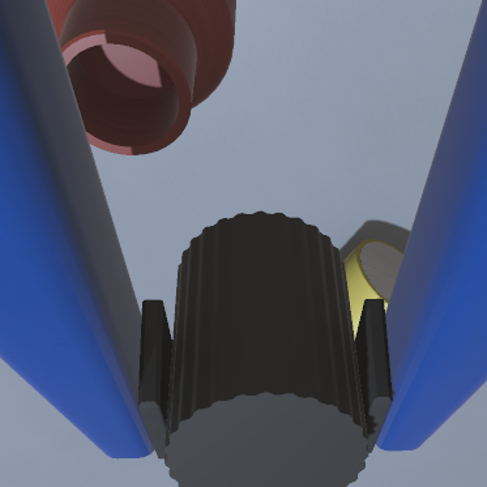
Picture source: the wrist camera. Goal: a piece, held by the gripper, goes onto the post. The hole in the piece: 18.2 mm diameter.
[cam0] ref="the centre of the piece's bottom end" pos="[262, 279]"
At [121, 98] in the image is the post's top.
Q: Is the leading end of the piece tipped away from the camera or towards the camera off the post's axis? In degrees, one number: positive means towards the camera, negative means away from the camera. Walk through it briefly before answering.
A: Leading end at [262, 279]
30 mm back along its center line: [267, 449]
If it were straight, that would be at [261, 456]
The difference has a component of 6.8 px towards the camera
At about 4.85 px/mm, that's 6.8 / 4.85 = 1.4 mm
Its tail end leans asin(1.4 / 30) = 3° that way, so its leading end points away from the camera
Answer: -3
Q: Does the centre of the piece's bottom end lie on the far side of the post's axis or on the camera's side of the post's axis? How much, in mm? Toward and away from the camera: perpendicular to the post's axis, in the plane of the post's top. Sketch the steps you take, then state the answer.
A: Leading end at [262, 279], post at [121, 98]
Gap along the axis ≈ 4.7 mm
Pushed straight on, it lands at [262, 257]
Its miss has a component of 137.8 px away from the camera
Scale that way ≈ 6.14 px/mm
Offset = 137.8 / 6.14 = 22.4 mm
Answer: 22.4 mm to the far side
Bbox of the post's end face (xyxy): [48, 31, 190, 156]
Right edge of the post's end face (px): [191, 108]
